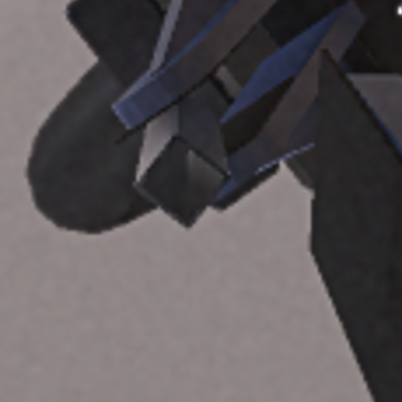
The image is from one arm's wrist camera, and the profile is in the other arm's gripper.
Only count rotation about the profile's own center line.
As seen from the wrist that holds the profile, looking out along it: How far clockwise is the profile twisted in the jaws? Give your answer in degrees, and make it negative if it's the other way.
15.2
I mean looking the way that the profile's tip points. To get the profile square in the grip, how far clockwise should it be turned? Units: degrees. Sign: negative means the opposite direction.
-15.2
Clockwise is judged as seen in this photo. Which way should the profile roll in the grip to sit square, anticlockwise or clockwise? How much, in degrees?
Clockwise, 15.2°
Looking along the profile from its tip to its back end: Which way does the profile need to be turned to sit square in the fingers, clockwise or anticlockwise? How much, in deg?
Clockwise, 15.2°
